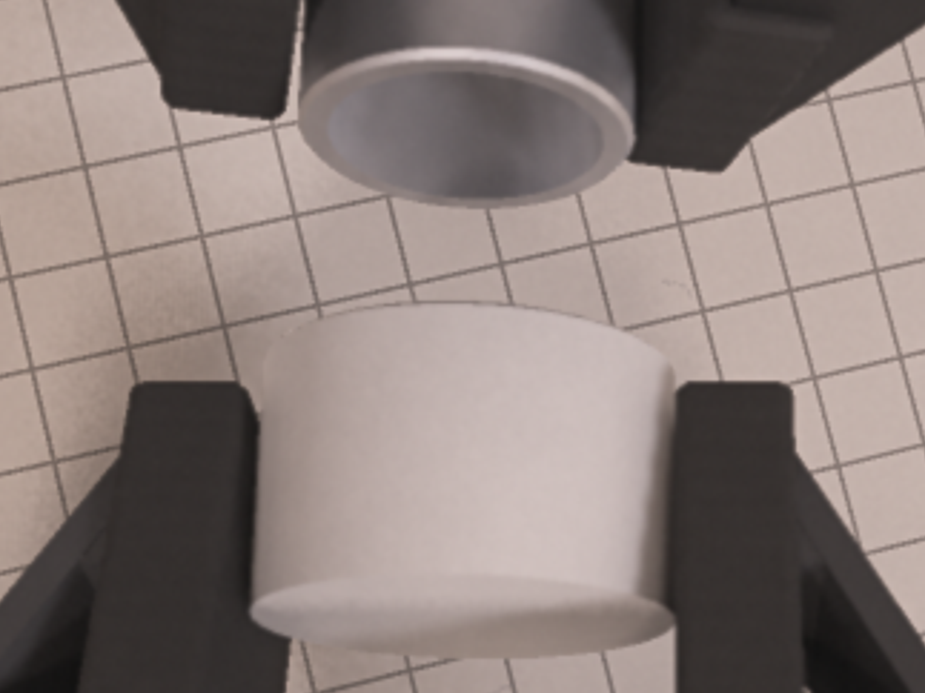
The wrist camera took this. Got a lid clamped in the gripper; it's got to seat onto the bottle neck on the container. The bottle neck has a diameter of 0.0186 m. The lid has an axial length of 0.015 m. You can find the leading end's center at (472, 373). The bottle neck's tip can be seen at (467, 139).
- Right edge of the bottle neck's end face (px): (632, 149)
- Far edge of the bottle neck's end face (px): (465, 210)
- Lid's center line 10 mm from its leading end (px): (467, 540)
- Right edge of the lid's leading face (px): (674, 381)
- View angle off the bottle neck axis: 63 deg
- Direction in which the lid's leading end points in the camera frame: [0.00, -0.97, 0.24]
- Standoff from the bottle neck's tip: 0.0110 m
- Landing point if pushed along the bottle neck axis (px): (477, 198)
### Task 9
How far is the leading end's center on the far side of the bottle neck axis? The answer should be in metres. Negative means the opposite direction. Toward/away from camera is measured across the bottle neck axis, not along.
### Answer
0.0075
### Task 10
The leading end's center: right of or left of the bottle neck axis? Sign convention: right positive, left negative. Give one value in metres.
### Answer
0.0007
